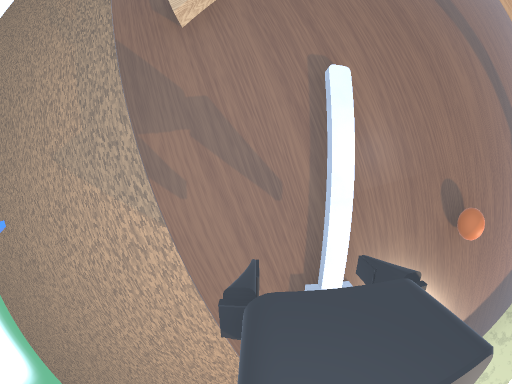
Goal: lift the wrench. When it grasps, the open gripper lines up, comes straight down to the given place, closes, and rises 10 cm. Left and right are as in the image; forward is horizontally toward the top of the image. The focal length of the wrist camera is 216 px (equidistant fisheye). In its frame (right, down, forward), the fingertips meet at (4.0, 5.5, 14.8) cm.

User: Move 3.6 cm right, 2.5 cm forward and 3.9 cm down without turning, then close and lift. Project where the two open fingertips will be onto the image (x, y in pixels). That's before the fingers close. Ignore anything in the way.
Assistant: (300, 221) and (375, 219)

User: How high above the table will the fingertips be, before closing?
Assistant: 0.7 cm

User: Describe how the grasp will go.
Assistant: It's held firmly, and lifts cleanly.

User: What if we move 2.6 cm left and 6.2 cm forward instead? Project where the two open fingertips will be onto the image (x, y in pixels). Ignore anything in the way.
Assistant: (220, 181) and (332, 183)

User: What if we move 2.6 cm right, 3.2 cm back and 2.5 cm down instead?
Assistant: (287, 287) and (364, 280)

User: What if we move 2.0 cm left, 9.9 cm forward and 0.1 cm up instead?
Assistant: (228, 125) and (340, 129)
